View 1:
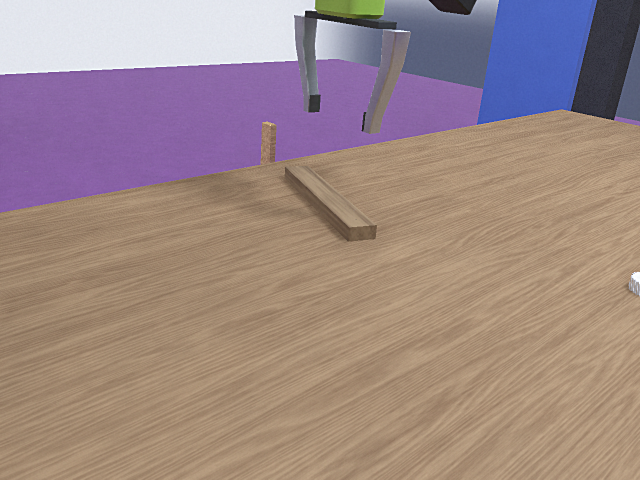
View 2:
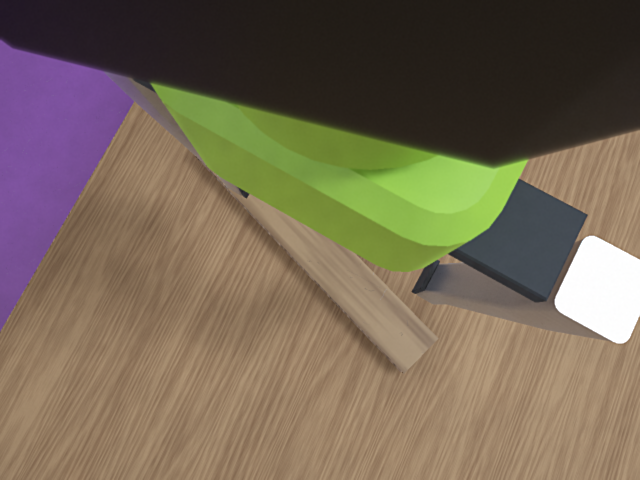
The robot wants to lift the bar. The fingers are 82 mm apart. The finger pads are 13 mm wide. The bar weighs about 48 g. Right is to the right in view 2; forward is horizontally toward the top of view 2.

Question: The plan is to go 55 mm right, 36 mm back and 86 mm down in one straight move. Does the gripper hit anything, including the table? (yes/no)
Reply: yes
